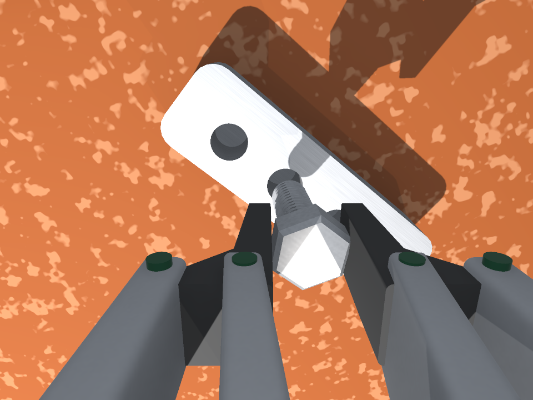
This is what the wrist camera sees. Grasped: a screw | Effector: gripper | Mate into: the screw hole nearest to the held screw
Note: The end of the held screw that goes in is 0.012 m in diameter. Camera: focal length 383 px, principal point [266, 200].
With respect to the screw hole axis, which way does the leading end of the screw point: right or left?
Left
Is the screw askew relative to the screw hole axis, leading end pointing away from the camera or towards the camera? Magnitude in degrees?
Towards, 3 degrees
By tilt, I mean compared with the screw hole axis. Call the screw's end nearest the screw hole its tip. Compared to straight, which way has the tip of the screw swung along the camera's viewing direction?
Toward the camera
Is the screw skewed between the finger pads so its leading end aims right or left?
Left
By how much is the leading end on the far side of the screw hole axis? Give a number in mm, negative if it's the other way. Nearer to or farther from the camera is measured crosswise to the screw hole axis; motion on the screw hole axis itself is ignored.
-0.2
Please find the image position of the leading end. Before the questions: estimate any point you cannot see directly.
[288, 195]
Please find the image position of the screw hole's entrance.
[284, 185]
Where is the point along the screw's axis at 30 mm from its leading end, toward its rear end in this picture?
[305, 239]
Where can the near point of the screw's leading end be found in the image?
[284, 180]
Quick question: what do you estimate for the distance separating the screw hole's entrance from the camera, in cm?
14.0 cm
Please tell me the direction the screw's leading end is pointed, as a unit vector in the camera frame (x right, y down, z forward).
[-0.10, -0.40, 0.91]
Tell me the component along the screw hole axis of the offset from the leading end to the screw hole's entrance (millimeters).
11.3 mm
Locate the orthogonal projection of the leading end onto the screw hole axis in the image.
[288, 196]
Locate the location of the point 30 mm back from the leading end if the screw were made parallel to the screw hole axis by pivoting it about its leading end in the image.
[300, 235]
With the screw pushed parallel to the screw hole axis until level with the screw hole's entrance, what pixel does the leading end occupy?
[285, 185]
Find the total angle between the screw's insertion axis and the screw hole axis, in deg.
4 degrees
